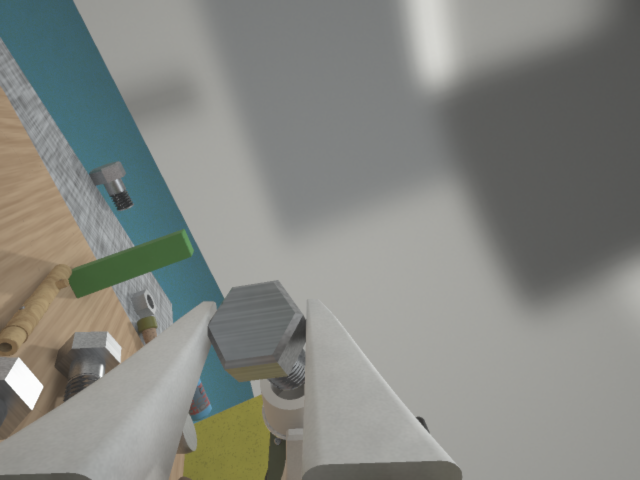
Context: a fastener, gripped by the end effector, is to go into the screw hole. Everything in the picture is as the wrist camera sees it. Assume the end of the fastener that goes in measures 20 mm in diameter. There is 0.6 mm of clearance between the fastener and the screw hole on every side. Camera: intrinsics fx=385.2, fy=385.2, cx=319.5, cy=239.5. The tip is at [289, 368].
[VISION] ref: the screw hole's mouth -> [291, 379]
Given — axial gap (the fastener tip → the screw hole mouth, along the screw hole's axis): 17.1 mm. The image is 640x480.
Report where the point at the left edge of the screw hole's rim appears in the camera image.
[269, 382]
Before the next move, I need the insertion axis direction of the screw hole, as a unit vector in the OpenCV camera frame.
[0.01, 0.78, 0.62]
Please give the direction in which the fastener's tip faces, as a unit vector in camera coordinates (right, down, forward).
[0.20, 0.60, 0.78]
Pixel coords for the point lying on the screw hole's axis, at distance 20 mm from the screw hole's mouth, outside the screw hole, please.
[289, 354]
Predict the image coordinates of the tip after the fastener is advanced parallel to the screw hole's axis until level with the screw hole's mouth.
[291, 389]
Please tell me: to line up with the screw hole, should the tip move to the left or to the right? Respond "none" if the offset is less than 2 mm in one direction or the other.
none
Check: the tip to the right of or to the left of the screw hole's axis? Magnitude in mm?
0.6 mm left
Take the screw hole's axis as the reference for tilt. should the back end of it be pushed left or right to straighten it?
right
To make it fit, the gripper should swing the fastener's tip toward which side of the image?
Left
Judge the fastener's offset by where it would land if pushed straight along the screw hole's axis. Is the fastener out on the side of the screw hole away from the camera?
No
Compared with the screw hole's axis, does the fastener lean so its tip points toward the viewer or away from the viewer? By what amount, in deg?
12° away
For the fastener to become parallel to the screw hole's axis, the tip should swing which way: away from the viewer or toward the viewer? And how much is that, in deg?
12° toward
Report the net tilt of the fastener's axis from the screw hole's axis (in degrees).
18
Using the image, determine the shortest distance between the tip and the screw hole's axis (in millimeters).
5.3
